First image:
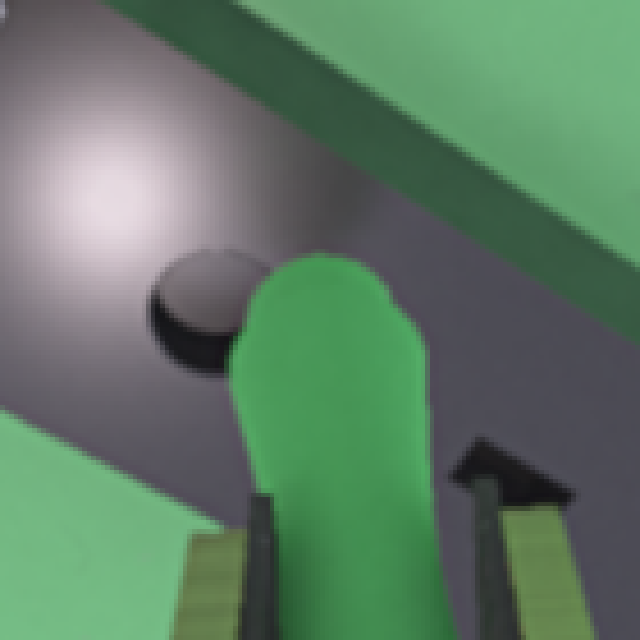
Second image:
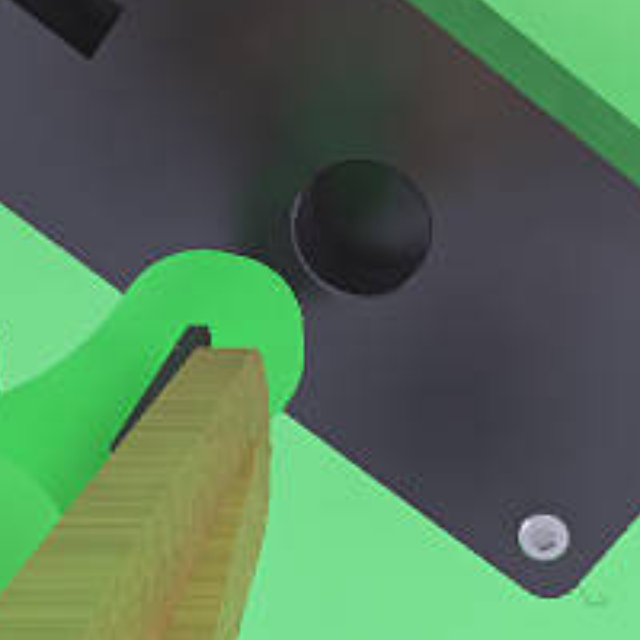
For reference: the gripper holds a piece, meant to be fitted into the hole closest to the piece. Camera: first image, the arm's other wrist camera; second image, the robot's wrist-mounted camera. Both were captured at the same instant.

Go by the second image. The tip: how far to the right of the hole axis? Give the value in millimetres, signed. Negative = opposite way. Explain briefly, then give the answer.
Tip at [237, 321], hole at [361, 230]
Gap along the axis ≈ 11.4 mm
Pushed straight in, it lands at [264, 284]
Its miss has a component of 99.9 px to the left
Scale that way ≈ 11.74 px/mm
Offset = 99.9 / 11.74 = 8.5 mm
Answer: -8.5
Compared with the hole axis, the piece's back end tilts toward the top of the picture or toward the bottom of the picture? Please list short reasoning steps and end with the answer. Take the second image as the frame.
Tip at [237, 321]
50 mm back along its center line: [18, 505]
If it were straight, that would be at [41, 581]
The difference has a component of 75.0 px toward the top of the picture
At about 17.53 px/mm, that's 75.0 / 17.53 = 4.3 mm
Its back end leans asin(4.3 / 50) = 5° that way, so its tip points toward the bottom of the picture
Answer: Up
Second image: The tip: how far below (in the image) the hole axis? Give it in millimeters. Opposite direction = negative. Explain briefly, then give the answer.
Tip at [237, 321], hole at [361, 230]
Gap along the axis ≈ 11.4 mm
Pushed straight in, it lands at [264, 284]
Its miss has a component of 55.1 px toward the bottom of the picture
Scale that way ≈ 11.52 px/mm
Offset = 55.1 / 11.52 = 4.8 mm
Answer: +4.8
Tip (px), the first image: [319, 311]
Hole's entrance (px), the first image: [217, 316]
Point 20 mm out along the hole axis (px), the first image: [216, 430]
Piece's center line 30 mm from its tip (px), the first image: [354, 549]
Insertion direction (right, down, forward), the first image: [-0.10, -0.49, 0.86]
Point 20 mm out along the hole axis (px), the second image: [323, 292]
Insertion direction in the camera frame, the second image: [0.03, -0.34, 0.94]
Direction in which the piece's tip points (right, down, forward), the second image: [0.05, -0.26, 0.96]
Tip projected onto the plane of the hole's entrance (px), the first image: [312, 254]
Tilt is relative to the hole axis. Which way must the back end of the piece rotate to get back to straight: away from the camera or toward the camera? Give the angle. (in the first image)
Toward the camera, 5°
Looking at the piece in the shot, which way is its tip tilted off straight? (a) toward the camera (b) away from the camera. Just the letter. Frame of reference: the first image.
a
